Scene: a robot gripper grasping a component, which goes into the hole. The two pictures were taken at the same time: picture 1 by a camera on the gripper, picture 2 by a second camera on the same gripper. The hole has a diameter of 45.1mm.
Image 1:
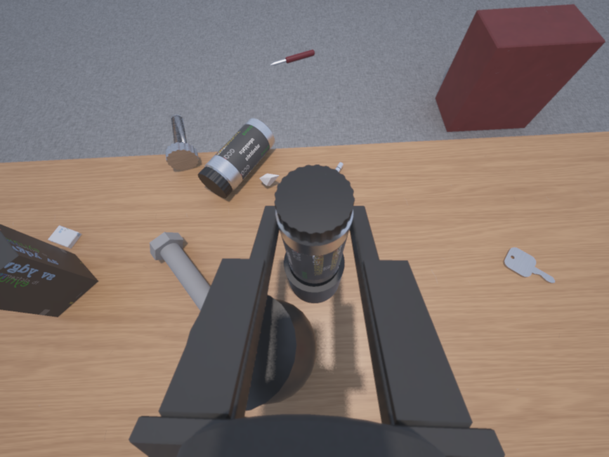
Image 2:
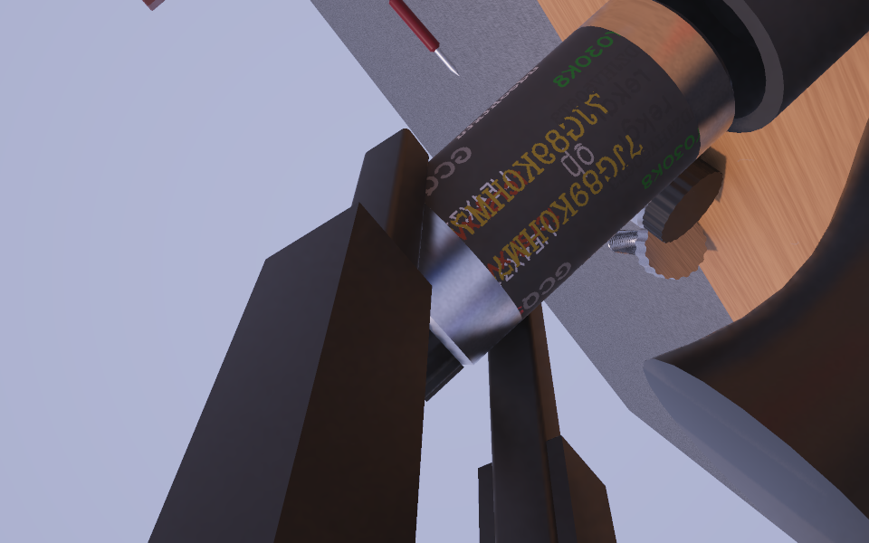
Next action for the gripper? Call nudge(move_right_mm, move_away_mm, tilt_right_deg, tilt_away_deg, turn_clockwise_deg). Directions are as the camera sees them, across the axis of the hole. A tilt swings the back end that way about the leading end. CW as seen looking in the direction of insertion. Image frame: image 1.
nudge(-0.4, -0.3, 0, 0, 0)
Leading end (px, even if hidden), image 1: x=314, y=258
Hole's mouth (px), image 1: x=314, y=261
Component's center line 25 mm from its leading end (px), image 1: x=314, y=248
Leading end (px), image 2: x=667, y=65
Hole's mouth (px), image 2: x=688, y=48
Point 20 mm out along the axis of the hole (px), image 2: x=631, y=100
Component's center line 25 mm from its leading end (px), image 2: x=596, y=130
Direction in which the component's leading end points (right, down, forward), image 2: [0.74, -0.67, 0.06]
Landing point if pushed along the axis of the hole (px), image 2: x=687, y=47
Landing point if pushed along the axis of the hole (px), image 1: x=314, y=261
